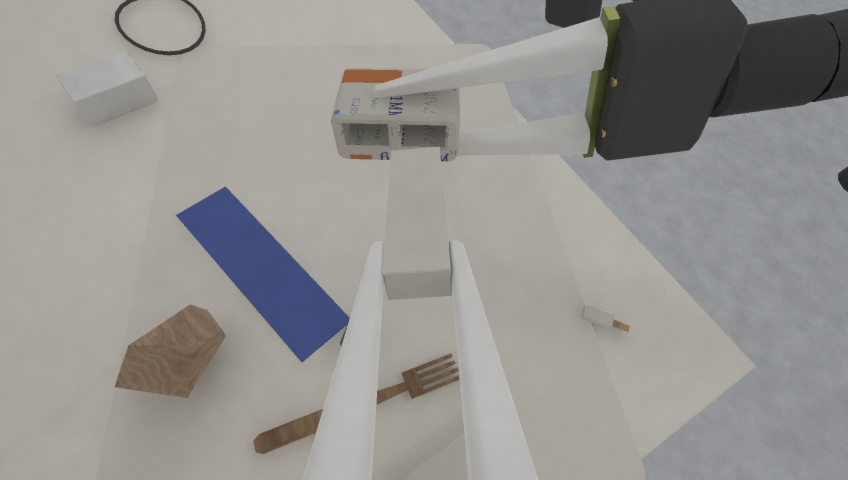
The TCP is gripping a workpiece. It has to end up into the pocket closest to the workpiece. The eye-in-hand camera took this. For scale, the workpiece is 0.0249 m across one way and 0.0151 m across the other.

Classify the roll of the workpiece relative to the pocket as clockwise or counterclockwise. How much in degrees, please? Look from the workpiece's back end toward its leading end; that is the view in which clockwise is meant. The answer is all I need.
5 deg counterclockwise
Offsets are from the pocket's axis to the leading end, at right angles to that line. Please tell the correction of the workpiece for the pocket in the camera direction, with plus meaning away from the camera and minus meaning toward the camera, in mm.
+6.3 mm
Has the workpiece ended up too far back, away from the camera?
No
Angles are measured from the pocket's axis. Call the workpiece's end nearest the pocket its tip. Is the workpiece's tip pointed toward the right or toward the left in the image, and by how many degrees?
Toward the left, 3°
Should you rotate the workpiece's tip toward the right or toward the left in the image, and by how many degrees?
Toward the right, 3°
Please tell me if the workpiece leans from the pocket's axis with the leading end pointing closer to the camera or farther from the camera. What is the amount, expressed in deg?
13 deg farther
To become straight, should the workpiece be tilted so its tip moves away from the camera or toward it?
It should be tilted so its tip moves toward the camera.
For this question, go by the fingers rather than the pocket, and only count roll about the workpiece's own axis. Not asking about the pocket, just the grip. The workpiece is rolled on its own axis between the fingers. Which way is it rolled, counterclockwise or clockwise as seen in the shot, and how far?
Counterclockwise, 5°
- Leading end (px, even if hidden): (416, 160)
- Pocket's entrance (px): (422, 137)
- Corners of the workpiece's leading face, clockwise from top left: (392, 151), (438, 147), (440, 170), (395, 174)
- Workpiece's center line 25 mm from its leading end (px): (417, 188)
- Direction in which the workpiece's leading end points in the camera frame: [-0.01, -0.67, 0.74]
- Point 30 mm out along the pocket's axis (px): (420, 176)
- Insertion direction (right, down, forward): [0.05, -0.82, 0.57]
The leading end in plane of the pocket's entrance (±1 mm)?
No
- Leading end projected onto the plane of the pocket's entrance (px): (419, 128)
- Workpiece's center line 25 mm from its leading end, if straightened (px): (414, 197)
